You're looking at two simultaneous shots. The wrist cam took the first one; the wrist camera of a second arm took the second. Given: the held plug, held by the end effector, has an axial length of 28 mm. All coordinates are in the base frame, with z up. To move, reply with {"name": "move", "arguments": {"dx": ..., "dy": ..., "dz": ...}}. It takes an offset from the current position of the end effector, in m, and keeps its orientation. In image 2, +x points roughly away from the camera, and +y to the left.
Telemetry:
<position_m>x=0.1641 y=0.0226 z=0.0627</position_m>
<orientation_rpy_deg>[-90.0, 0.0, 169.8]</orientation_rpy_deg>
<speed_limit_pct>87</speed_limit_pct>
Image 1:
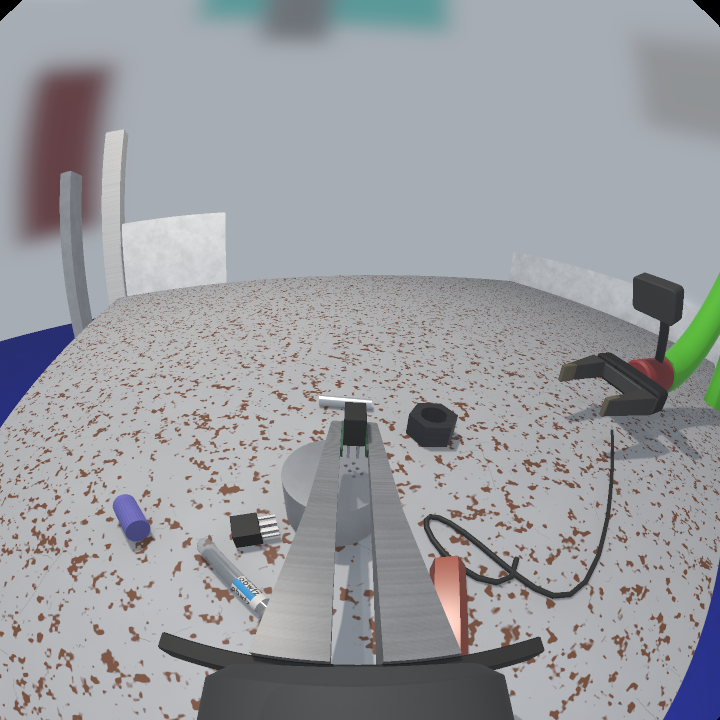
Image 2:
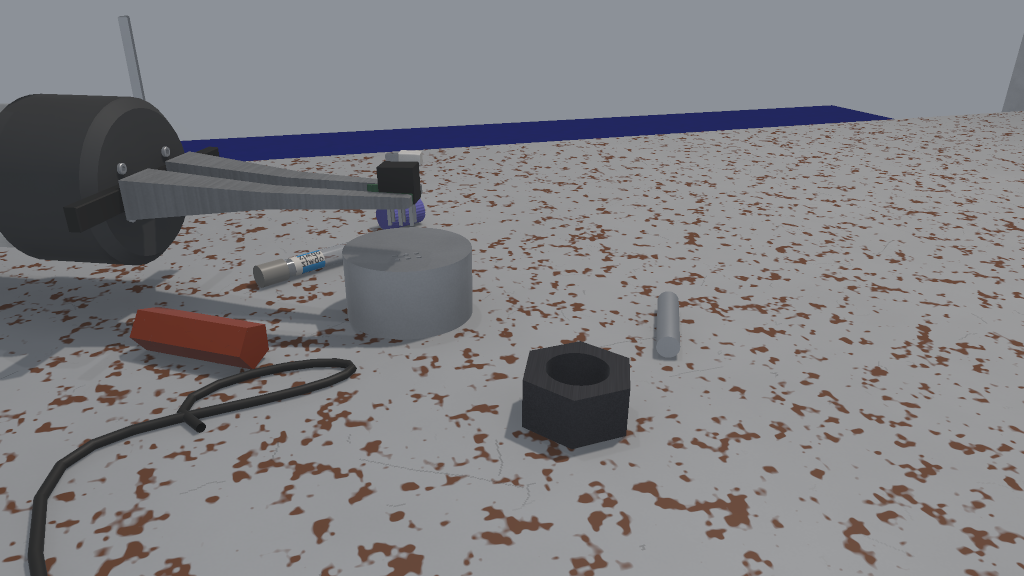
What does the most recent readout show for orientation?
[-90.0, 0.0, 169.8]
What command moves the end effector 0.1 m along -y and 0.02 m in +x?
{"name": "move", "arguments": {"dx": 0.0200, "dy": -0.1000, "dz": 0.0000}}
